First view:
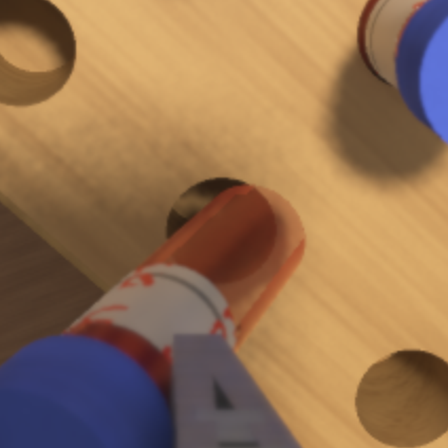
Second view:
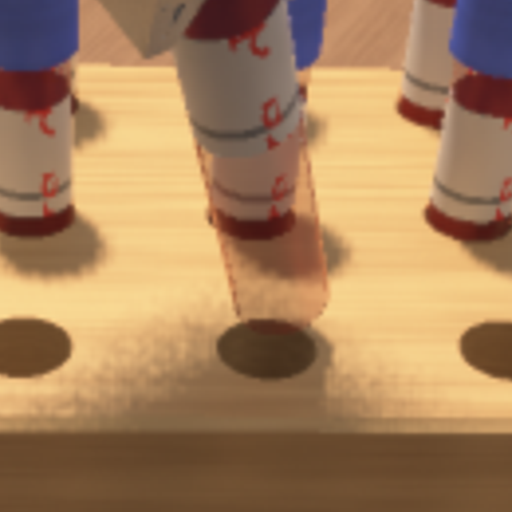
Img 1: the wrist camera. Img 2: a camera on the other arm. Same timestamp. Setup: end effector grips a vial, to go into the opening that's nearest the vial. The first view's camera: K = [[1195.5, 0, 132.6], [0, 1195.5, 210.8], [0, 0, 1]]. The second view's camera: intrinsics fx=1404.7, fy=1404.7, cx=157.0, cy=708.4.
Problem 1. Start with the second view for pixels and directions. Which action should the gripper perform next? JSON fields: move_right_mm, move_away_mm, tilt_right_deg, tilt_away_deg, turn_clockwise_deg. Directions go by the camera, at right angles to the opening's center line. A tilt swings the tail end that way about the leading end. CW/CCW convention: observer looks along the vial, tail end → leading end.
{"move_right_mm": -1.6, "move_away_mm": -3.8, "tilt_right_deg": 12, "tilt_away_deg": 16, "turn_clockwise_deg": 0}
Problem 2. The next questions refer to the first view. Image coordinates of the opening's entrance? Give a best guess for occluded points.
(221, 231)
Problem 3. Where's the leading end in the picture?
(253, 235)
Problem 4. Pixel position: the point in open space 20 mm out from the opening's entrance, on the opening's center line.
(232, 274)
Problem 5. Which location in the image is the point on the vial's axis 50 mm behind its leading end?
(128, 374)
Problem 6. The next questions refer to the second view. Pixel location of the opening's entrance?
(266, 348)
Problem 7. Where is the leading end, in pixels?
(282, 300)
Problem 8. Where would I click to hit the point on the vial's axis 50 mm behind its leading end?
(229, 33)
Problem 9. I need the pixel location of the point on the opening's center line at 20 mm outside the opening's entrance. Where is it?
(278, 235)
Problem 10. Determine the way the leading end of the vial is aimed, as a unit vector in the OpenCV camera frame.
[0.21, 0.41, 0.89]
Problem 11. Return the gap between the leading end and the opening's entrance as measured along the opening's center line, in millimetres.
6.3 mm
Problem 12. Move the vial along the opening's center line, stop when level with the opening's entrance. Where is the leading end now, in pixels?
(278, 335)
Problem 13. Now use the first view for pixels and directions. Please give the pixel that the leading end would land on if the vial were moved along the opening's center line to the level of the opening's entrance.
(249, 223)
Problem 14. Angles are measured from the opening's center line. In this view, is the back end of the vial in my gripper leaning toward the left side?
Yes
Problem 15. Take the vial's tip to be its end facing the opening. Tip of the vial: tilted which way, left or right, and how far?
19° to the right
